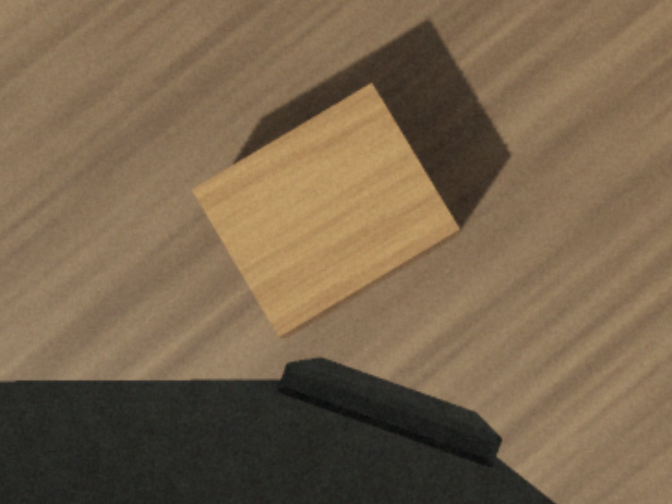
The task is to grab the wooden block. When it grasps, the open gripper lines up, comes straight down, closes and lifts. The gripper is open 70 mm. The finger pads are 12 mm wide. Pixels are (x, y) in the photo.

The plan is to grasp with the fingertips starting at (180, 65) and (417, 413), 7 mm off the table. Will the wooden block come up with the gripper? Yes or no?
Yes
